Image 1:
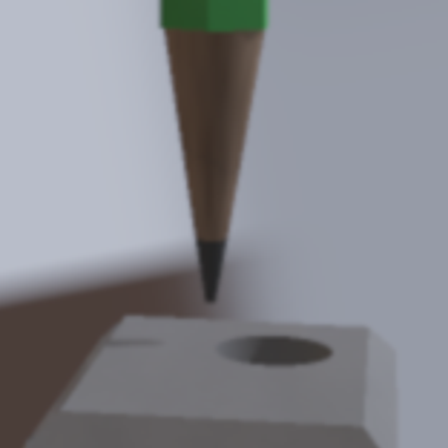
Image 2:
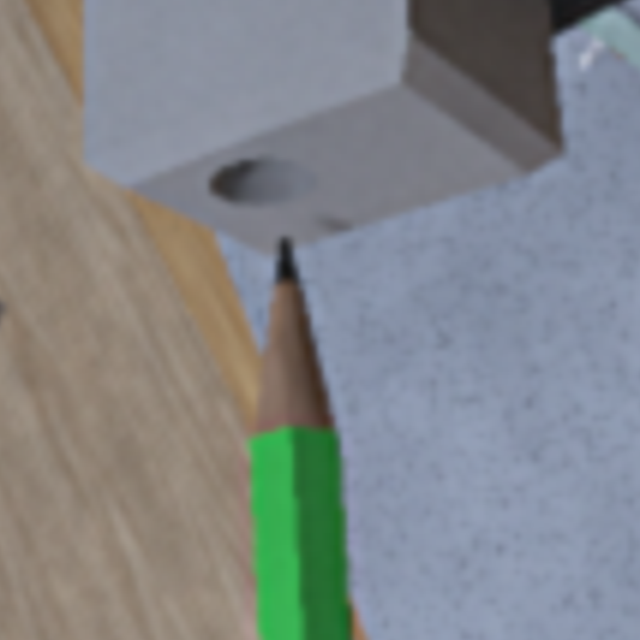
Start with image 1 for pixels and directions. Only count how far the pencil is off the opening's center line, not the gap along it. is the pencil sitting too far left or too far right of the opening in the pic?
too far left
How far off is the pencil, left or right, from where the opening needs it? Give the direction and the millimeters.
4.6 mm left
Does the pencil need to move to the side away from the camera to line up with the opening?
No
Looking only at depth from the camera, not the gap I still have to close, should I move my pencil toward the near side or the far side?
Toward the near side.
